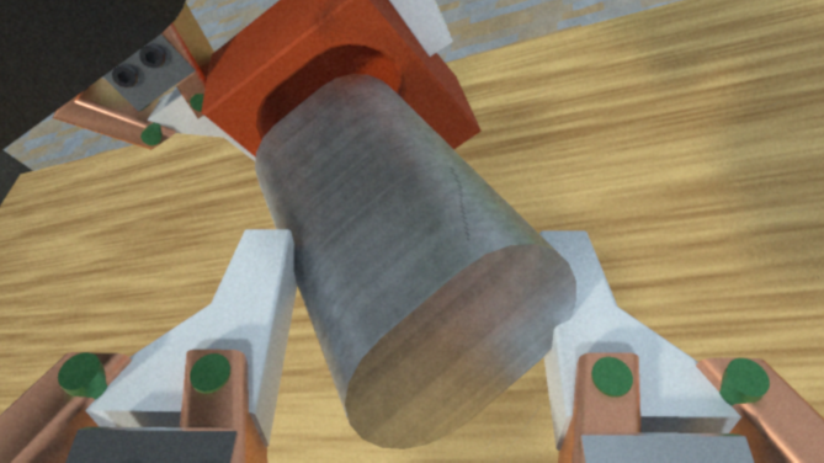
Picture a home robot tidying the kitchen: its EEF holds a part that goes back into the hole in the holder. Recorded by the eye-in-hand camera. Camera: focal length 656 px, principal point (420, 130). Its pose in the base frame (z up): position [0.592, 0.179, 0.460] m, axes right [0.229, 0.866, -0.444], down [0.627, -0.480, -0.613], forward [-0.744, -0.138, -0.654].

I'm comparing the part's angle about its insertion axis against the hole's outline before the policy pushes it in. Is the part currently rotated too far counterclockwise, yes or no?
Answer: No.
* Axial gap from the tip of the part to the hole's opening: 15.9 mm
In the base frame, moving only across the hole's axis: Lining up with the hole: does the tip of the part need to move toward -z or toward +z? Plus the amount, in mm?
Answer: -z, 2.3 mm
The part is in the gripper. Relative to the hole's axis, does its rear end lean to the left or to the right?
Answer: Right
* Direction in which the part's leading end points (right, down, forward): [-0.38, -0.39, 0.84]
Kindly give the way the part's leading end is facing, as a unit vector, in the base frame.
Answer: [-0.96, -0.26, -0.14]
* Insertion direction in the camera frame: [-0.18, -0.56, 0.81]
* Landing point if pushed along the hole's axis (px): (325, 99)
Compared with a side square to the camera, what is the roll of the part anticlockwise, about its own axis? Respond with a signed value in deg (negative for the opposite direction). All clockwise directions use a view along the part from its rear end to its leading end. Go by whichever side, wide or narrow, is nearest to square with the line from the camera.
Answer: 8
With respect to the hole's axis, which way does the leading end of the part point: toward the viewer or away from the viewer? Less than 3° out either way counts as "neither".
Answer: Away
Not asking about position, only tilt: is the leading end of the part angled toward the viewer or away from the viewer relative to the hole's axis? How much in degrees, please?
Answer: Away, 9°
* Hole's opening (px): (331, 107)
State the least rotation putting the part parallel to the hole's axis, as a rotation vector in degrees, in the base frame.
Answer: [2, 3, -15]
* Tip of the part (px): (331, 142)
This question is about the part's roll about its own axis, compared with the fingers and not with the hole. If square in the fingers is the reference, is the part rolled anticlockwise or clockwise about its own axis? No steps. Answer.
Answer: Anticlockwise
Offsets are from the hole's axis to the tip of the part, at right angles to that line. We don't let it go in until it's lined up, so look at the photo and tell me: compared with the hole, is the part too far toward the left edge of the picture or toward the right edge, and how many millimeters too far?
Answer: Toward the left edge, 1.1 mm
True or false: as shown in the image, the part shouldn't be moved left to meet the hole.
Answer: True
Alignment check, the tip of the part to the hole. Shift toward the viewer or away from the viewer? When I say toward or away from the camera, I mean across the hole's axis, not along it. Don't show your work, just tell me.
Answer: Away
